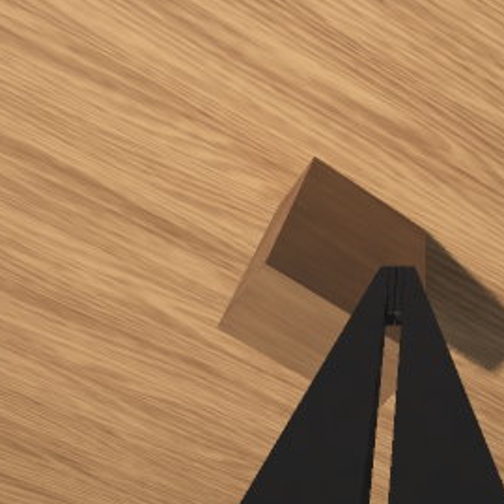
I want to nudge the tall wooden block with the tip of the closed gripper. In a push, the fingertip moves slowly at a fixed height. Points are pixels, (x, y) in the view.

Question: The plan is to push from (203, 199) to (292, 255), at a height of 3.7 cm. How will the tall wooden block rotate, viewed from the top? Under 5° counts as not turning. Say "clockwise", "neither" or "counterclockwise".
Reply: counterclockwise

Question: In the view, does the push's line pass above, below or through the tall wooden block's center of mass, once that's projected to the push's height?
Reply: Below it

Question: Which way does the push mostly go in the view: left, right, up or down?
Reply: right
